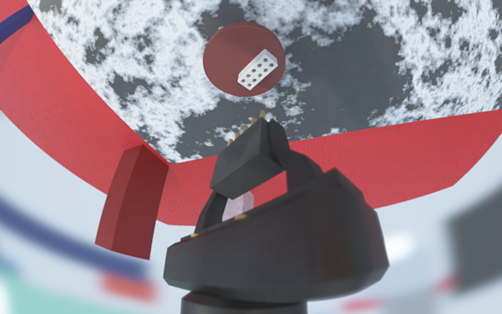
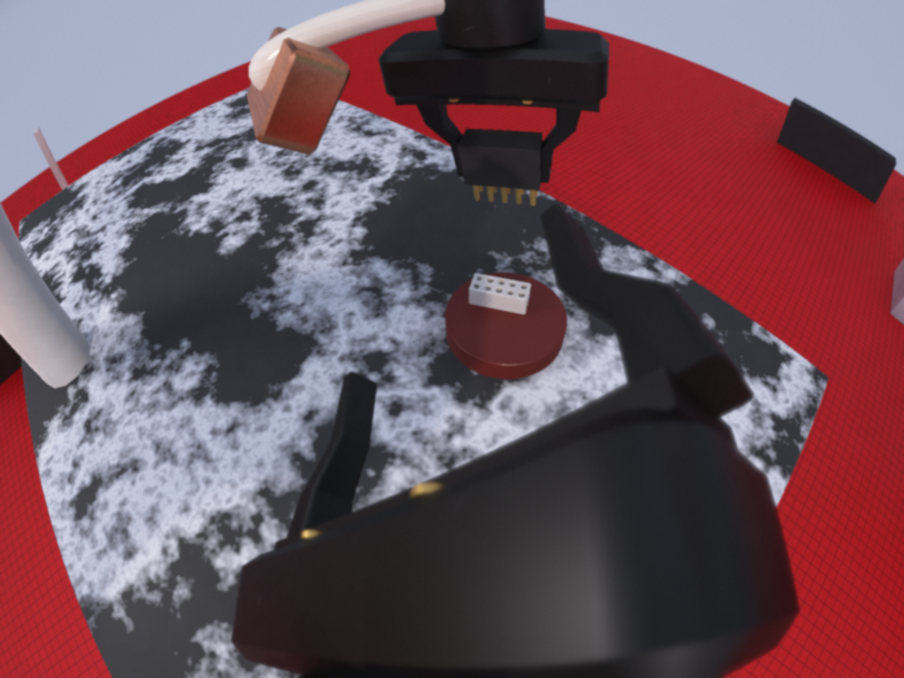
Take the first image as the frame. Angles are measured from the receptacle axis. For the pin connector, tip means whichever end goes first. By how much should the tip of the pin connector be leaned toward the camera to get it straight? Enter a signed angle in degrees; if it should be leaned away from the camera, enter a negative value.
10°

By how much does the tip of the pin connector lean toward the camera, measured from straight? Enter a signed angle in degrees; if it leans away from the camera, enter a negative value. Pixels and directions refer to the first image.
-10°

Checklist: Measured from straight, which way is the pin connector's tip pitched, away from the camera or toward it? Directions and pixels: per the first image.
The tip is pitched 10° away from the camera.

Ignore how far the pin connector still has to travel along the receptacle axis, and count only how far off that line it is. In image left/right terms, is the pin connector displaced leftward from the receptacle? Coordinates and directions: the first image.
Yes

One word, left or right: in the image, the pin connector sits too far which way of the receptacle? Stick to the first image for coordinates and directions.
left

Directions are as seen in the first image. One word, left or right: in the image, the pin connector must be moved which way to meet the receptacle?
right

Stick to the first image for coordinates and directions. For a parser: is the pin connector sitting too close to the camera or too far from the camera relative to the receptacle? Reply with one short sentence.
It is too close to the camera.

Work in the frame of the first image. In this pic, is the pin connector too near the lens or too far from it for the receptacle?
Too near

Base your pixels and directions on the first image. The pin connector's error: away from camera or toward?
Toward the camera.

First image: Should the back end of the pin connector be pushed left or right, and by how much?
Right, 3°
